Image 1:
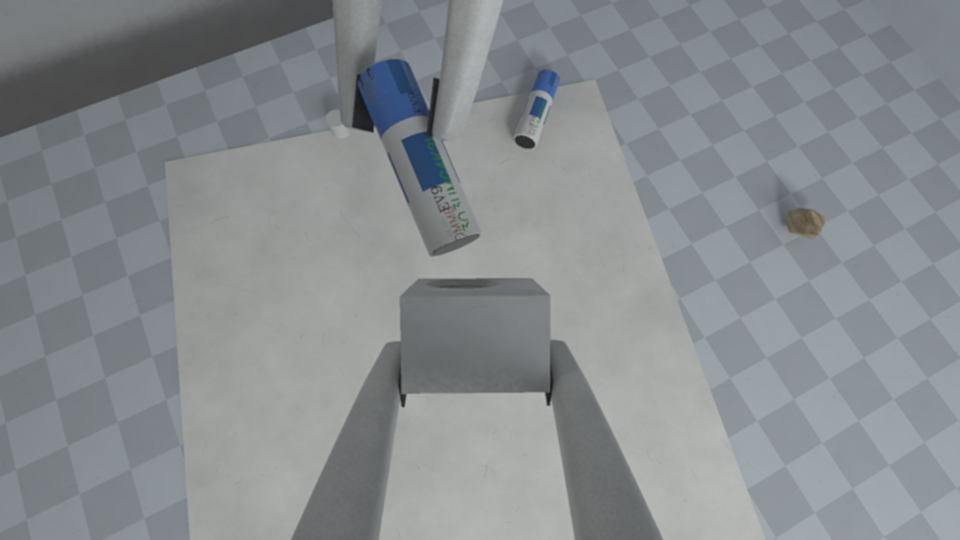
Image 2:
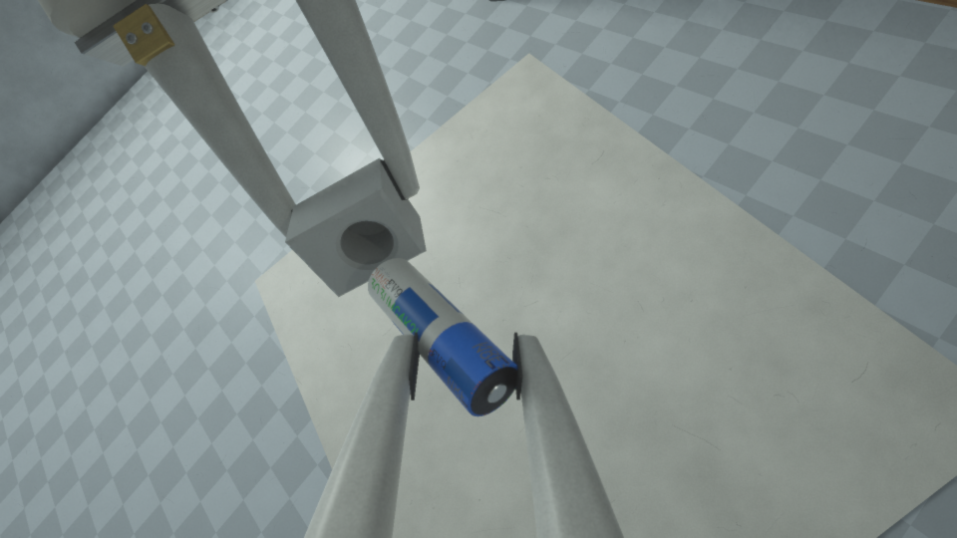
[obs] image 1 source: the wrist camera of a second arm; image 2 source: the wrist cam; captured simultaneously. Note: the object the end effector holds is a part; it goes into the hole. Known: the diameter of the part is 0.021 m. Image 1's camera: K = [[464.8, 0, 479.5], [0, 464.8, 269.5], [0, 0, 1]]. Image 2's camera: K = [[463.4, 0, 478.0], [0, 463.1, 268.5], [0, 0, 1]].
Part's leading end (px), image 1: (456, 245)
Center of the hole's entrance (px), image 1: (463, 283)
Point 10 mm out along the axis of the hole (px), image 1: (463, 254)
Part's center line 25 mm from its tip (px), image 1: (429, 183)
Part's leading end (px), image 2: (390, 280)
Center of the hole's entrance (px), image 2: (367, 245)
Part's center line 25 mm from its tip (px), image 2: (422, 313)
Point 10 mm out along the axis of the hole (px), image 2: (367, 259)
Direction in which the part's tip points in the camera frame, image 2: [-0.59, -0.48, 0.65]
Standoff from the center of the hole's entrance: 0.0124 m
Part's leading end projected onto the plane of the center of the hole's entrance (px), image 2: (389, 262)
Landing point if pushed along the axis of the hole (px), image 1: (456, 279)
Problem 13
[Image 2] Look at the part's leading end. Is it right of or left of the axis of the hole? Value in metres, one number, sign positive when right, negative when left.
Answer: 0.0089
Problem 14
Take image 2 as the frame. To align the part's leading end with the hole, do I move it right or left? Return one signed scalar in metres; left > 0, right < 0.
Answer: 0.0089
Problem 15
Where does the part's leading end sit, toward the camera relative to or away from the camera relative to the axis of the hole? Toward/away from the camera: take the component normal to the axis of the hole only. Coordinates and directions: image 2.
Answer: Away
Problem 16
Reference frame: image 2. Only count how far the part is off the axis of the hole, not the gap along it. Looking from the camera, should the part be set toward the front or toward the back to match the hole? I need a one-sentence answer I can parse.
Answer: It should be set toward the front.
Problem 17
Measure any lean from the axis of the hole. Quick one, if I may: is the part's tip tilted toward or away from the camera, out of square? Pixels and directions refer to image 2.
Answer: Away
